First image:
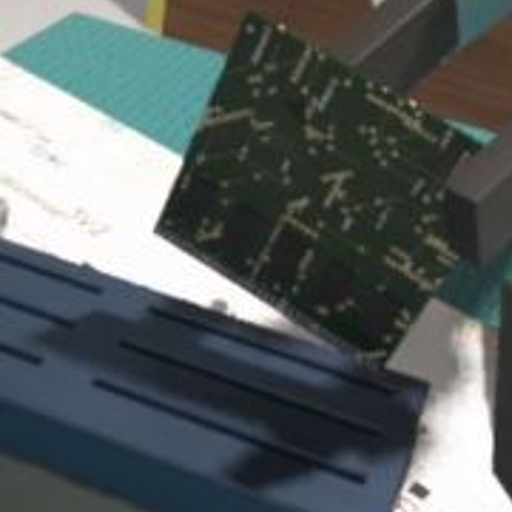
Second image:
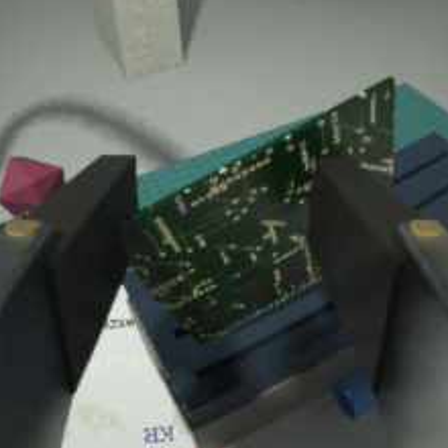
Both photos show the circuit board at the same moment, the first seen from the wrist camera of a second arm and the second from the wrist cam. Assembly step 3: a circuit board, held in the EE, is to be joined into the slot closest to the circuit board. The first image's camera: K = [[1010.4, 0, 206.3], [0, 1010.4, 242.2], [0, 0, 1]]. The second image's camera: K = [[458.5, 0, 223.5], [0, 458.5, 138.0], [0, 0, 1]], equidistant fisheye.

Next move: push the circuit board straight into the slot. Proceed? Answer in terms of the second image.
No. Swing the circuit board's tail end 10° to the right and 10° further from the camera, pivoting on its bottom. Twist it 4° anticlockwise, as seen from its tail end. Shift the circuit board 4.6 mm nearer to the camera. Then push it straight in.
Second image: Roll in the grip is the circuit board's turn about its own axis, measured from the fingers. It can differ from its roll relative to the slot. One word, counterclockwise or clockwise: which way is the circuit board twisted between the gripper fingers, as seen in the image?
counterclockwise
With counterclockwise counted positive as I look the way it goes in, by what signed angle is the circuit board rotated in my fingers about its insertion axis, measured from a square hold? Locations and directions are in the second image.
25°
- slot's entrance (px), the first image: (267, 348)
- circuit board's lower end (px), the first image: (263, 301)
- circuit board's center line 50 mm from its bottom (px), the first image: (344, 154)
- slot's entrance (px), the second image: (291, 328)
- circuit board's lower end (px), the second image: (297, 291)
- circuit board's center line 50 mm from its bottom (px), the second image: (272, 205)
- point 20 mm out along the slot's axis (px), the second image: (295, 298)
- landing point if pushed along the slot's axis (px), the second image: (293, 317)
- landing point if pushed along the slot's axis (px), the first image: (253, 351)
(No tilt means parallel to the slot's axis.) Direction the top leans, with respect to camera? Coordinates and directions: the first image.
Toward the camera.
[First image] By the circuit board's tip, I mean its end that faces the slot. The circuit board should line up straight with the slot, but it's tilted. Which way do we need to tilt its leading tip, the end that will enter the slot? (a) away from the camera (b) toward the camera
b
